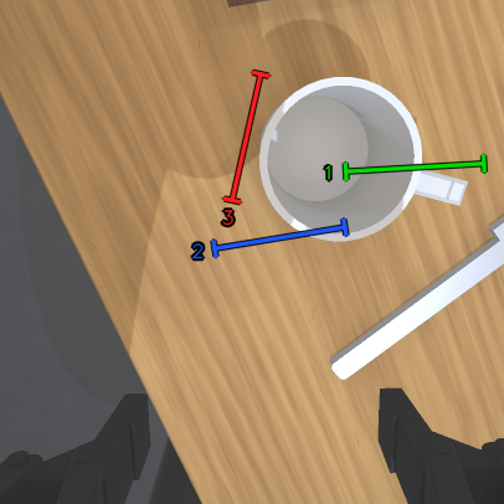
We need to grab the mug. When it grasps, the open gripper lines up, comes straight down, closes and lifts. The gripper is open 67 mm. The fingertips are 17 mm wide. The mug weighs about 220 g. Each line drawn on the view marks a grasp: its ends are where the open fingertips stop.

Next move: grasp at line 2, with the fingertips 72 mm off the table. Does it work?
No.
